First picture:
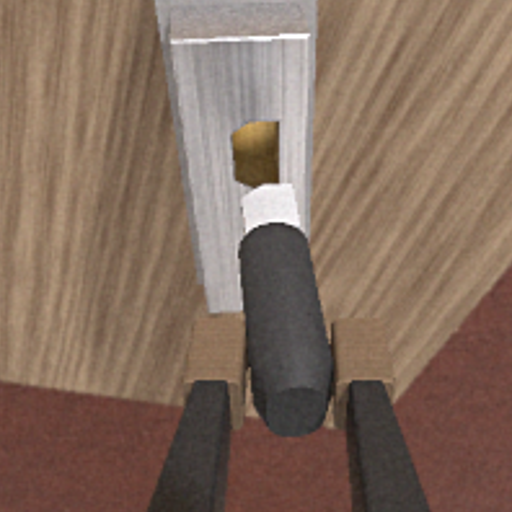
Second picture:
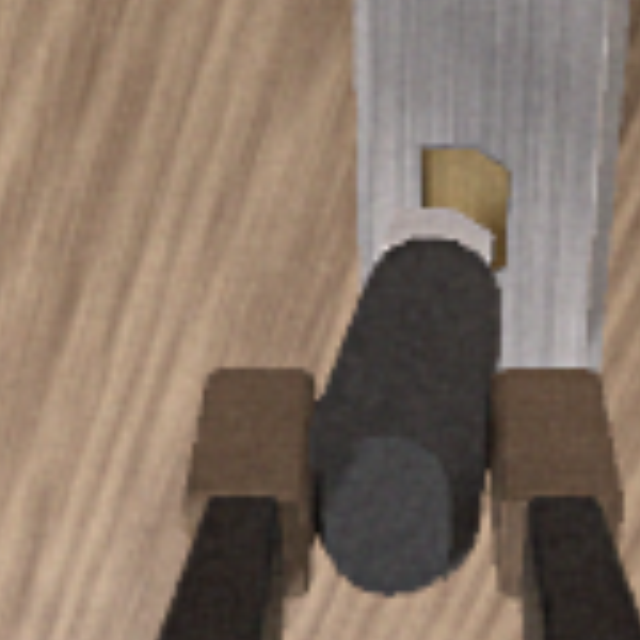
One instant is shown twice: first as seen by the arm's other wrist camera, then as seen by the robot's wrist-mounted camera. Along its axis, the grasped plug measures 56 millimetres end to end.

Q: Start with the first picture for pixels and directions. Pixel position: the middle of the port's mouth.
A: (256, 156)
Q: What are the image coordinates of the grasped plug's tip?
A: (267, 218)
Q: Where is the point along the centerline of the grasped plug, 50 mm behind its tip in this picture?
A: (292, 387)
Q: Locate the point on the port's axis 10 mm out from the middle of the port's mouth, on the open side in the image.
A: (258, 179)
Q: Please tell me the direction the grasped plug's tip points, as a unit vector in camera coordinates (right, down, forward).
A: [-0.11, -0.78, 0.61]
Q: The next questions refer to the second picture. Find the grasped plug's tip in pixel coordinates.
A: (444, 284)
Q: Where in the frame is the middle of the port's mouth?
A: (464, 218)
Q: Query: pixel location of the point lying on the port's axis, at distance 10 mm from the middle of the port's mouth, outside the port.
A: (460, 242)
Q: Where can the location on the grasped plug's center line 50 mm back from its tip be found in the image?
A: (394, 484)
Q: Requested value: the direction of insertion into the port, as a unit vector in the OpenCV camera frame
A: [0.09, -0.49, 0.87]
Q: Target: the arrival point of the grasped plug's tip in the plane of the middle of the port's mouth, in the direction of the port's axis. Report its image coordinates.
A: (455, 218)
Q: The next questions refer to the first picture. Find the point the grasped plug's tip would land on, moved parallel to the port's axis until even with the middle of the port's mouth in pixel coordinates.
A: (260, 156)
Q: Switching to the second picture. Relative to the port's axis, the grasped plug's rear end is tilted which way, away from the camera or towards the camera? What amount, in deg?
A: away, 0.4°
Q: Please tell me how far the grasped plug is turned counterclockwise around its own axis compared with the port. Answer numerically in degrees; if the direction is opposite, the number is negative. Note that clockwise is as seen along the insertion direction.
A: 0.0
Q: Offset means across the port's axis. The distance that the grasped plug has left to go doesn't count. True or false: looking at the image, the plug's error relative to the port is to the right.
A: False
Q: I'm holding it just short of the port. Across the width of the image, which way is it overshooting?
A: To the left.
